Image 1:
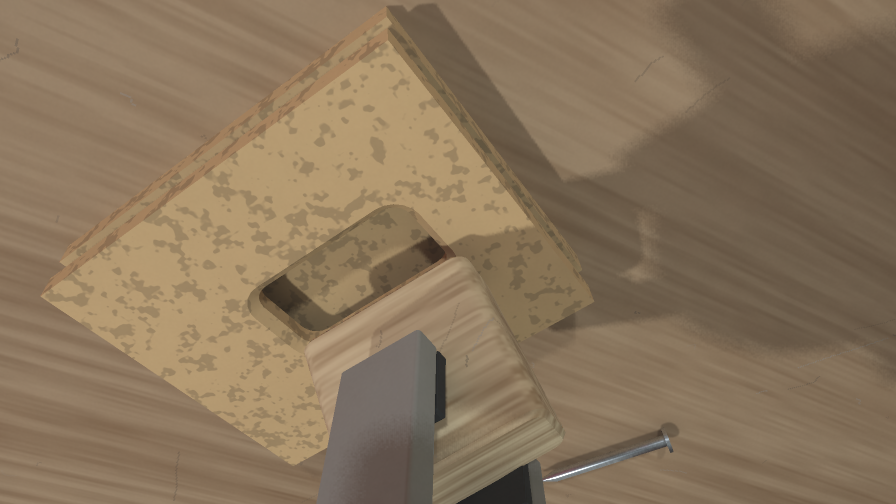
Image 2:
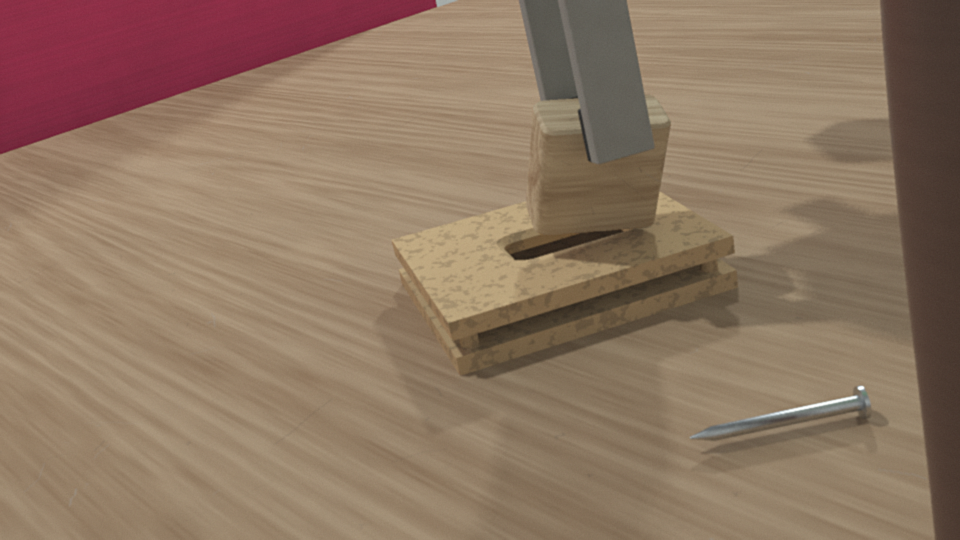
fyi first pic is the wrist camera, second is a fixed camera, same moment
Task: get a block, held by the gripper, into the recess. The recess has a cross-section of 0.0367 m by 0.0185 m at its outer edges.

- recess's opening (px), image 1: x=352, y=285
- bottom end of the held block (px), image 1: x=397, y=317
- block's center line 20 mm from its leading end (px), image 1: x=433, y=404
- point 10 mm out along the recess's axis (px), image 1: x=351, y=320
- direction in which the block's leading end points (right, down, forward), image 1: [-0.36, -0.71, 0.61]
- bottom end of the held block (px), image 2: x=589, y=215
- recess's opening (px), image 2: x=566, y=232
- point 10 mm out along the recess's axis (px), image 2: x=561, y=201
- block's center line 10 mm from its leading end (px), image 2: x=592, y=187
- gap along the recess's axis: 6.4 mm
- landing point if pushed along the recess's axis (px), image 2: x=592, y=235
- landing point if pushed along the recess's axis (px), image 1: x=396, y=295
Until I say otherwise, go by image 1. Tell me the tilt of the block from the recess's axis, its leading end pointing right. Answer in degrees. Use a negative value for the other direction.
-17
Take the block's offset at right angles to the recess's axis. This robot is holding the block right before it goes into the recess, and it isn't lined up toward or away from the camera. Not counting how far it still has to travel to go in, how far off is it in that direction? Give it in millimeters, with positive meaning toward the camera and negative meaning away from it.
-2.6 mm
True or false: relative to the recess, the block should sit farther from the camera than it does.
False
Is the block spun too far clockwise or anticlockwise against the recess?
clockwise
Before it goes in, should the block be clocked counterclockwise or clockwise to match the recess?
counterclockwise
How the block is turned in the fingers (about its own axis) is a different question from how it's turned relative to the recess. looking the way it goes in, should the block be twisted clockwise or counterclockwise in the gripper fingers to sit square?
counterclockwise
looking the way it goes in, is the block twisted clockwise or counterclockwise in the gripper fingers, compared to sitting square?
clockwise
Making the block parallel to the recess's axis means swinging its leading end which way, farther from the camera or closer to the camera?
farther
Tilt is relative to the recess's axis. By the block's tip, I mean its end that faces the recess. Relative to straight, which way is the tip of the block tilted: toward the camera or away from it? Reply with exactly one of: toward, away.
toward
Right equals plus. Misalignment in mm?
8.7 mm
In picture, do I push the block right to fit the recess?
No
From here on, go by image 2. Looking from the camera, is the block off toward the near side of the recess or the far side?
Near side
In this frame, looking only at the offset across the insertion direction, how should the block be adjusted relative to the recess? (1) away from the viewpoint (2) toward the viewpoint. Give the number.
1
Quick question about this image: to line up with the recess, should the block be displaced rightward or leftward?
It should be displaced leftward.
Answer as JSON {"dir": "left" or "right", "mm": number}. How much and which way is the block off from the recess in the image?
{"dir": "right", "mm": 7.3}
